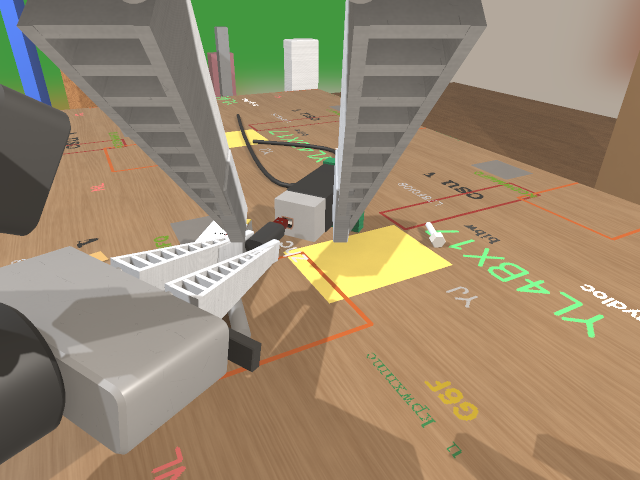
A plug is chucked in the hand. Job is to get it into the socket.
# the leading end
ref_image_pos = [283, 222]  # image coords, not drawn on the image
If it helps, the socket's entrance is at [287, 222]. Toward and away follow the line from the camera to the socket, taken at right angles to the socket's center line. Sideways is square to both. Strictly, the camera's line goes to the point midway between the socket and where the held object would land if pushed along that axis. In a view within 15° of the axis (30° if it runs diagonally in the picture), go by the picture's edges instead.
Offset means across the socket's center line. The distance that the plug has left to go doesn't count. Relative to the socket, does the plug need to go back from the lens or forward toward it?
Back from the lens, 1.8 mm.

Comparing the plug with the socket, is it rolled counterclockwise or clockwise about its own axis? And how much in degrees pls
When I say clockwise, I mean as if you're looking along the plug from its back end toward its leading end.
Can't tell exactly from this view: probably between 11.0° clockwise and 17.0° counterclockwise. A closer look or another angle would help.

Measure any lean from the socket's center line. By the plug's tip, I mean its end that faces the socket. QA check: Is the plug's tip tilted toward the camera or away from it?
The tip is tilted 4.9° away from the camera.

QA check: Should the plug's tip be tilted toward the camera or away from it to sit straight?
The tip should be tilted 4.9° toward the camera.
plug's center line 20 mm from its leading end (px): [270, 233]
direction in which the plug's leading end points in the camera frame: [0.36, -0.41, 0.84]
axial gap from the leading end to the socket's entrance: 6.0 mm
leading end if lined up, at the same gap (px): [283, 226]
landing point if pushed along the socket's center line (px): [287, 219]
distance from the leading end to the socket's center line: 2.7 mm
